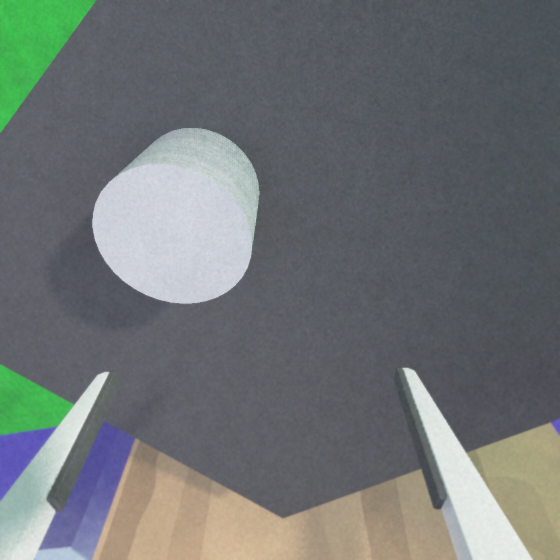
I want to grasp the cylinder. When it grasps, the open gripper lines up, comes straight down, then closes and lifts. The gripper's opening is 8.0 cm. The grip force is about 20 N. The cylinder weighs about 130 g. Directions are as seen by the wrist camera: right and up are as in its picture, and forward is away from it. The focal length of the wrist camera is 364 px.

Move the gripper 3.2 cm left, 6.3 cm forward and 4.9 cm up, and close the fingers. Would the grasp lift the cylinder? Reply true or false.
true

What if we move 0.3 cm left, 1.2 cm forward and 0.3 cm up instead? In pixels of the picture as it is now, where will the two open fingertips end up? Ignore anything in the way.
[124, 359] and [372, 355]

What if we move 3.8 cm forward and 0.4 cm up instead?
[161, 340] and [364, 337]

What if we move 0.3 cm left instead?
[108, 376] and [384, 373]

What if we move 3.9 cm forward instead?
[161, 350] and [363, 348]

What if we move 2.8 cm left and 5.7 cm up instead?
[24, 180] and [298, 173]

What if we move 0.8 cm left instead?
[92, 376] and [367, 373]

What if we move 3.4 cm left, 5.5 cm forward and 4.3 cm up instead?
[97, 246] and [278, 242]

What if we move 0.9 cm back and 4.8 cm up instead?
[103, 207] and [405, 200]
